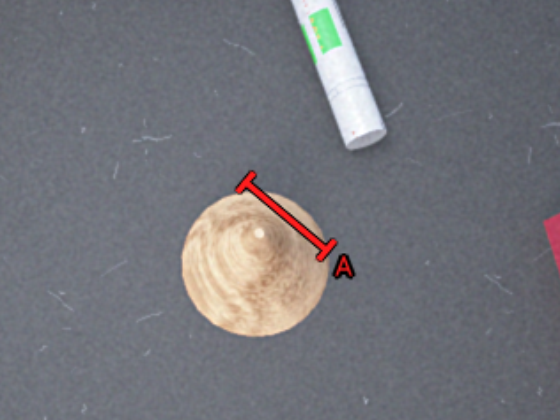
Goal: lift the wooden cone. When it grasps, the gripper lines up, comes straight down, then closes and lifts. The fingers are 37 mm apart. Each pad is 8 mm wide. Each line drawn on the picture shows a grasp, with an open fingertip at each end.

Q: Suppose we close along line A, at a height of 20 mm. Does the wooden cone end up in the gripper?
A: No
